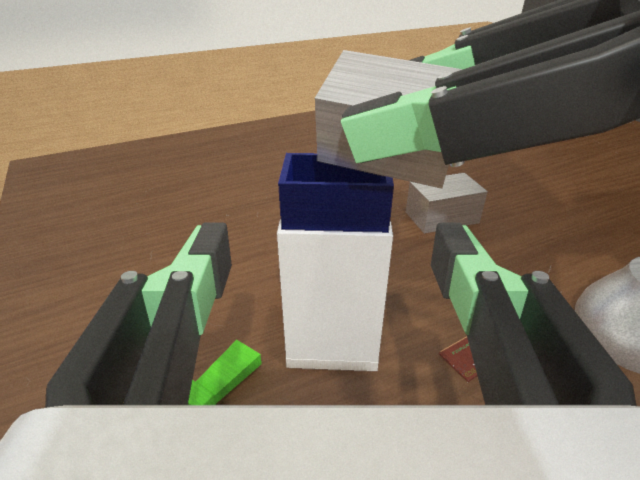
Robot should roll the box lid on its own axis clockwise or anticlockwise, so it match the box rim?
anticlockwise
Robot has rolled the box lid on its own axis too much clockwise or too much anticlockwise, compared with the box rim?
clockwise
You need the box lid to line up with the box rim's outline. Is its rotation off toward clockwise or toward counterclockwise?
It's off toward clockwise.
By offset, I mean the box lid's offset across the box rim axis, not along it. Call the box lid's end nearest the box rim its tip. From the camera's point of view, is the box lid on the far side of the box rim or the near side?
The far side
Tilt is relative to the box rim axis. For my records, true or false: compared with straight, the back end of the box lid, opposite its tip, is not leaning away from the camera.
True
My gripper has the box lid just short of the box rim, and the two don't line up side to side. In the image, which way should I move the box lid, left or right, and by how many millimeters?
Left, 22.8 mm
